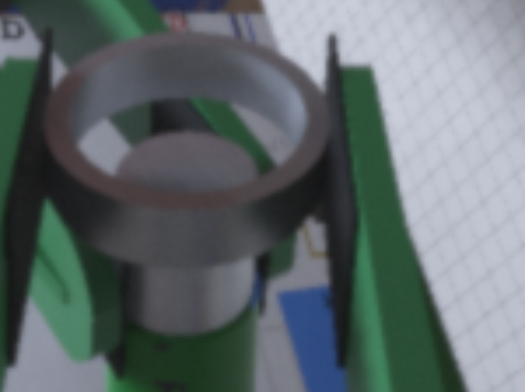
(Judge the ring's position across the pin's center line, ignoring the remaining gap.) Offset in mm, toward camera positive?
7.3 mm
